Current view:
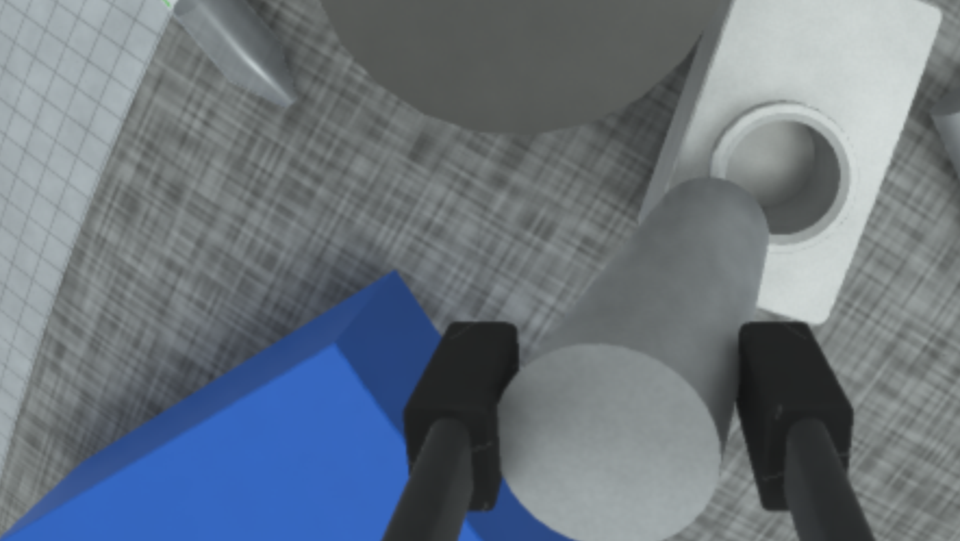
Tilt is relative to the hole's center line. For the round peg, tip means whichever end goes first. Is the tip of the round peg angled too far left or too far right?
Too far right

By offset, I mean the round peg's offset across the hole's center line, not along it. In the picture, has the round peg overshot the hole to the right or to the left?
It has overshot to the left.

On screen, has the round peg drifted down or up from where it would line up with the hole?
Down

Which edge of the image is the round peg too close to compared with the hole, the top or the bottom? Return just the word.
bottom

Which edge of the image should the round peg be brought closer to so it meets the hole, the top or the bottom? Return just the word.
top
